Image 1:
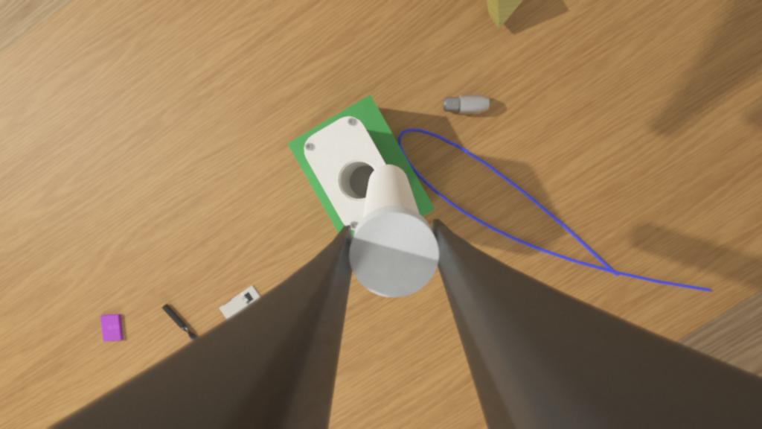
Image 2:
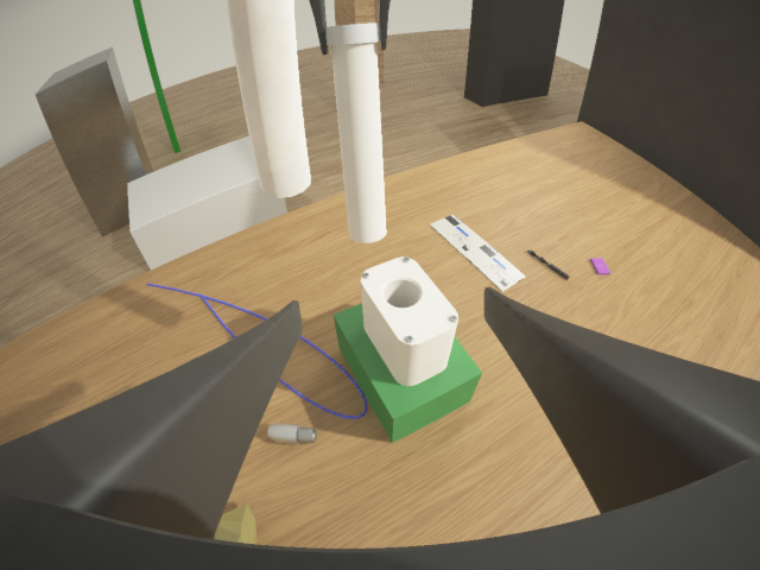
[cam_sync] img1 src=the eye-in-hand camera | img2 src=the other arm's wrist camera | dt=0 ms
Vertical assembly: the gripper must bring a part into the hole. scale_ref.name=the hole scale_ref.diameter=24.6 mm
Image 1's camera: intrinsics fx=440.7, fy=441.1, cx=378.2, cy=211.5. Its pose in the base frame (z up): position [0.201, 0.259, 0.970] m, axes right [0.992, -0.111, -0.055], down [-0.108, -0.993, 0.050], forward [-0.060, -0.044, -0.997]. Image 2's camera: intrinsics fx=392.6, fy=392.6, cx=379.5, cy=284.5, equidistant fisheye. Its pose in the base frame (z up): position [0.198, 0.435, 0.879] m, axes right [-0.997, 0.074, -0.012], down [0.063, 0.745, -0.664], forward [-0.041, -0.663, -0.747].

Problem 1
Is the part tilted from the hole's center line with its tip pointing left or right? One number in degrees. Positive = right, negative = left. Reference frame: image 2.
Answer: 2
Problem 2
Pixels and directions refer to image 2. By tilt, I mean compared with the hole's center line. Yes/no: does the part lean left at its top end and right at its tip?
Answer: yes
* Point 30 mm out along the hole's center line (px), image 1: x=353, y=179
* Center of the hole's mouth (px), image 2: x=401, y=292
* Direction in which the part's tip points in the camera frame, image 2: [0.05, 0.79, 0.61]
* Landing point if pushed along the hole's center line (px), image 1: x=390, y=184
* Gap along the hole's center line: 46.8 mm
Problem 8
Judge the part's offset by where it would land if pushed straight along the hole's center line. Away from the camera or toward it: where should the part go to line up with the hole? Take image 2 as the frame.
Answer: Toward it
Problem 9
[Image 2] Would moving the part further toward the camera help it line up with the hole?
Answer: Yes
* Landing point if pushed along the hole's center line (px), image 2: x=370, y=287
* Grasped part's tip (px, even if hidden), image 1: x=388, y=184
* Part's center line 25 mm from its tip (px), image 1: x=389, y=193
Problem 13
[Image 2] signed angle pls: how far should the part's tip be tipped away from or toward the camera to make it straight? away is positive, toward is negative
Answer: +11°
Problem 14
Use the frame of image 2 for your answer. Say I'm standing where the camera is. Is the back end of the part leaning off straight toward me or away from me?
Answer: Away
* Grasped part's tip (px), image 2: x=367, y=234
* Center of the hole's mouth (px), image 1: x=358, y=180
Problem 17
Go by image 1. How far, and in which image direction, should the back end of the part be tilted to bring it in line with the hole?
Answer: 3° to the left
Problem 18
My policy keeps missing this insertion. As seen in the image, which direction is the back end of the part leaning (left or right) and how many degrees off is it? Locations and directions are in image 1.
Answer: Right, 3 degrees
